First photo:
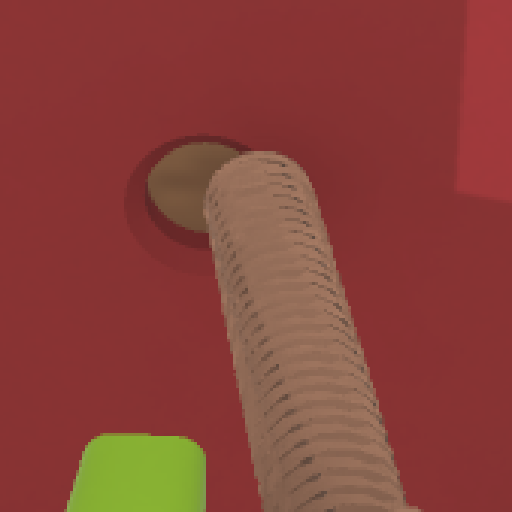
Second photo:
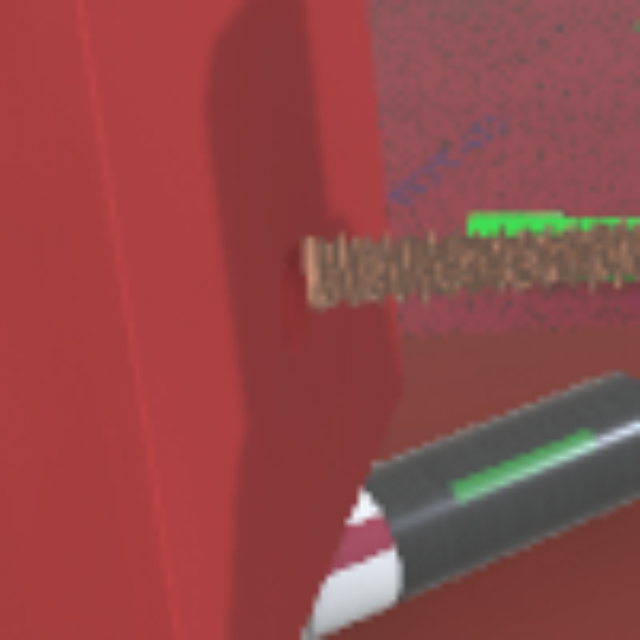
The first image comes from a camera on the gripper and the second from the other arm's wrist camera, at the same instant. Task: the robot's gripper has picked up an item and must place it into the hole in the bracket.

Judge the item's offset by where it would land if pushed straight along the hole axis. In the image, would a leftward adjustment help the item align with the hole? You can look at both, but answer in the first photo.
Yes
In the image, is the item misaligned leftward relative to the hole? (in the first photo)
No
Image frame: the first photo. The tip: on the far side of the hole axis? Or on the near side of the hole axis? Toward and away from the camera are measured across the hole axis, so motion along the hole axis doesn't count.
Near side
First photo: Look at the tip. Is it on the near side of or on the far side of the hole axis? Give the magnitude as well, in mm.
Near side, 2 mm
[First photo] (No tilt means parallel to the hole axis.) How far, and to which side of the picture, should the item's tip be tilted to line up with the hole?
9.0° to the right
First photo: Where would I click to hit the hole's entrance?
(204, 206)
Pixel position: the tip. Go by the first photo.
(258, 197)
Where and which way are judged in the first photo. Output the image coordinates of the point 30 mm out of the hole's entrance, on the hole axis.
(173, 468)
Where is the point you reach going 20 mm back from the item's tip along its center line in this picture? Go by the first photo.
(297, 357)
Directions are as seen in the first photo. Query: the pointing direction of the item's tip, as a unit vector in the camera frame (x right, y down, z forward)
[-0.14, -0.40, 0.90]
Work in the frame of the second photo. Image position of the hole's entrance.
(295, 300)
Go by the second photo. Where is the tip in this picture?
(309, 274)
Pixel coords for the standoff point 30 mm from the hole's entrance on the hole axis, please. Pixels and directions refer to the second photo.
(584, 298)
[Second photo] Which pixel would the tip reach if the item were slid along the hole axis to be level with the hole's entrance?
(302, 274)
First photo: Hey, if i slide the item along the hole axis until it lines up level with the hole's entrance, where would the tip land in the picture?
(258, 192)
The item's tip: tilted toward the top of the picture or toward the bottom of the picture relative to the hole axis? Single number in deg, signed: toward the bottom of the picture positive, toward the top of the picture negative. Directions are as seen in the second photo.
3.6
